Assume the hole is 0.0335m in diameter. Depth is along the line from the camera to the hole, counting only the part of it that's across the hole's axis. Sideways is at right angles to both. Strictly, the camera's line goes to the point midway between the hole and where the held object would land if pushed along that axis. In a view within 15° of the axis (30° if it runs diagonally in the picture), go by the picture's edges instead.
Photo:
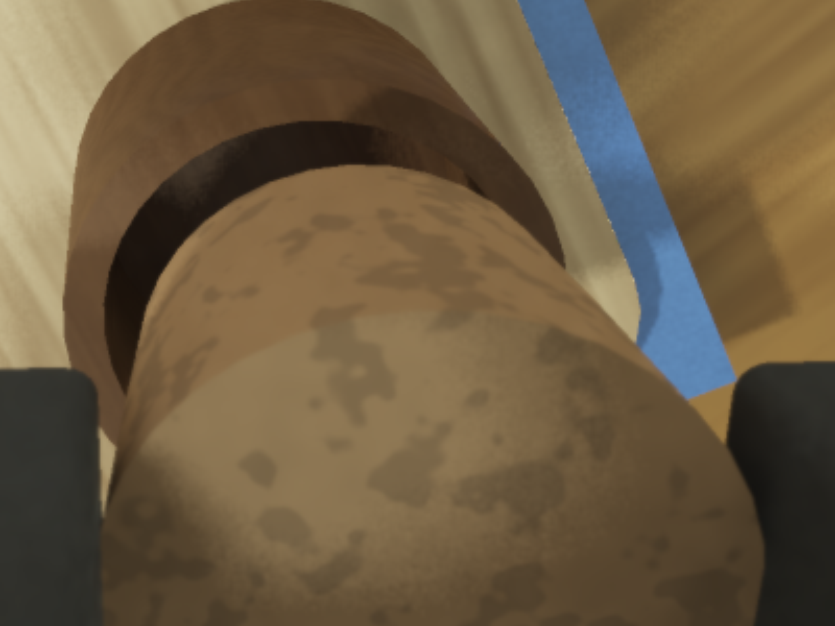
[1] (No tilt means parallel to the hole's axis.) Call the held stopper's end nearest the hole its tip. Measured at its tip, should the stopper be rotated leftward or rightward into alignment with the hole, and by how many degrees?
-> Leftward, 2°
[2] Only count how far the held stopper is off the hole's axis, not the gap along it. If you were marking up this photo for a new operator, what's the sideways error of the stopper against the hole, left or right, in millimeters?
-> Right, 1.8 mm
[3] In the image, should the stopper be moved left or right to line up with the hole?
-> Left
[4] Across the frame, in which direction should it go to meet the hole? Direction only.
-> left
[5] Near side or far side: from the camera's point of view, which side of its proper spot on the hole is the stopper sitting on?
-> Near side
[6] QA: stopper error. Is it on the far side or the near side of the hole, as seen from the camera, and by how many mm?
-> Near side, 1.5 mm
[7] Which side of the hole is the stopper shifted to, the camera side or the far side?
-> The camera side, 1.5 mm.
